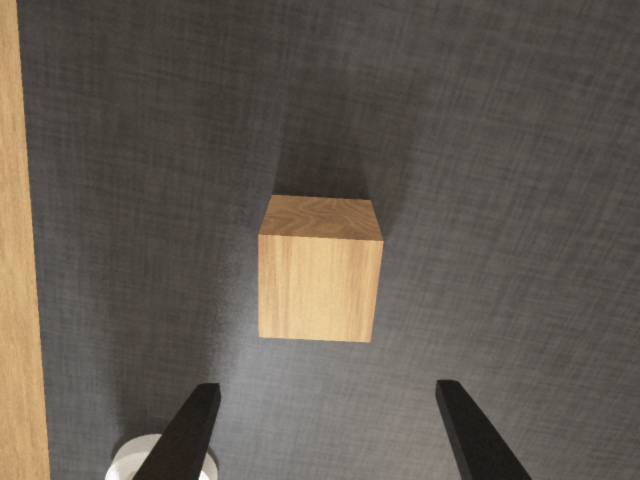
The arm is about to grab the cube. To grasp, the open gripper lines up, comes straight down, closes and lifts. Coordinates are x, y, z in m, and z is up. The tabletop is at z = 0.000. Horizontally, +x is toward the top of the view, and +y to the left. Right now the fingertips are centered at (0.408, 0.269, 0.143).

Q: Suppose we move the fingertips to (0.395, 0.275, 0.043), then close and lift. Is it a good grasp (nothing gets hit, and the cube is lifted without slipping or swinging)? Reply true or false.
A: true
